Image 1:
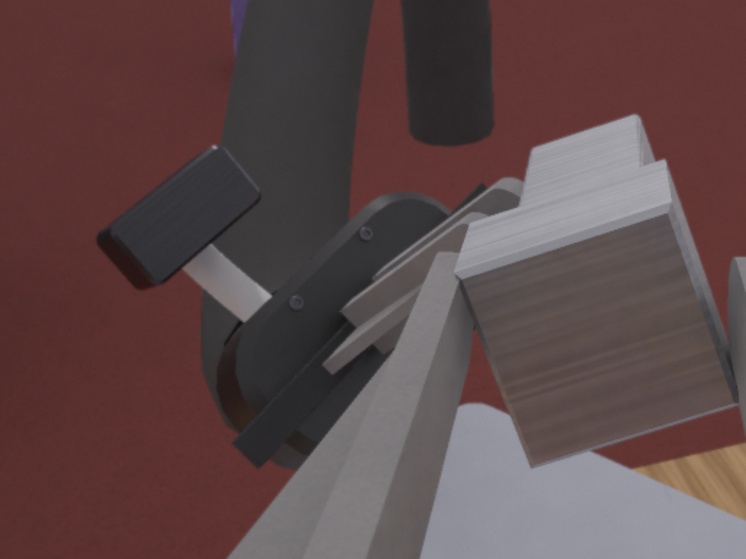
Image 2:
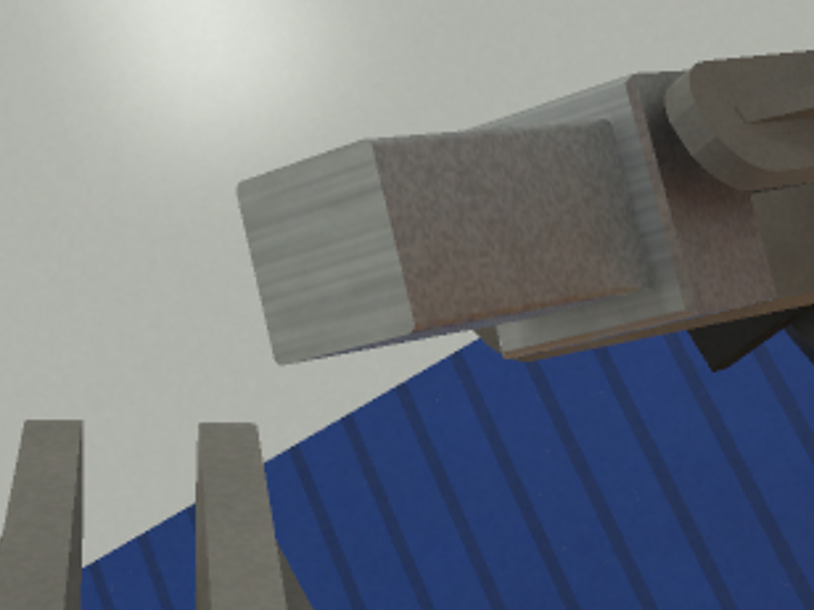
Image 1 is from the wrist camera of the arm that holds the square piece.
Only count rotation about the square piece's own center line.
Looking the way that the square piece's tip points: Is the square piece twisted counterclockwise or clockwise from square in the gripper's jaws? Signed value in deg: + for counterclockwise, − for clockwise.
20
